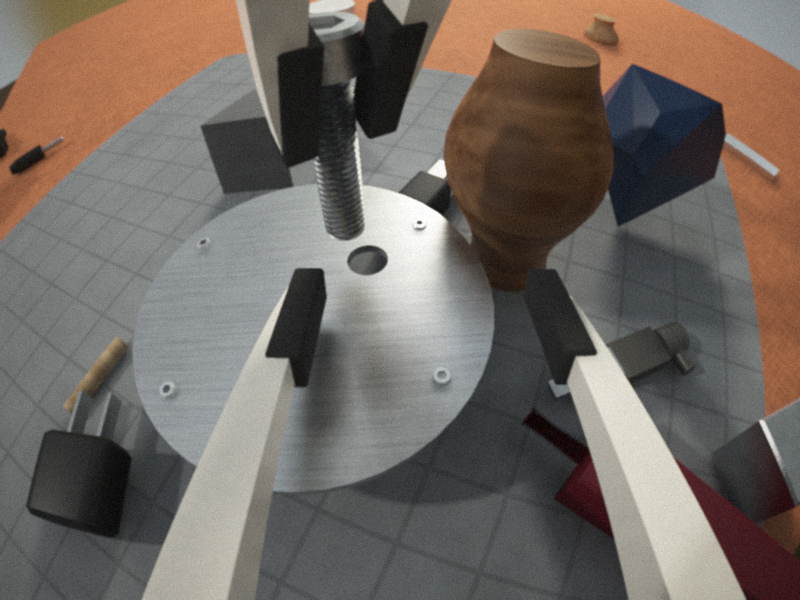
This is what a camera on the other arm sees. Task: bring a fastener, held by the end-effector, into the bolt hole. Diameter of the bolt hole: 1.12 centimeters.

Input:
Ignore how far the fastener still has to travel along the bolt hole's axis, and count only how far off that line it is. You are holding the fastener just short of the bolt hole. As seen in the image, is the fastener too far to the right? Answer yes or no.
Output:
No
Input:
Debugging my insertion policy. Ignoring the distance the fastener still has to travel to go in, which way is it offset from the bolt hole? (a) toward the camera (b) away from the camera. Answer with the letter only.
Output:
a
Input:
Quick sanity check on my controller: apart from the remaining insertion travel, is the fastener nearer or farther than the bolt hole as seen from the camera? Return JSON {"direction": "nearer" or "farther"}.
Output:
{"direction": "nearer"}
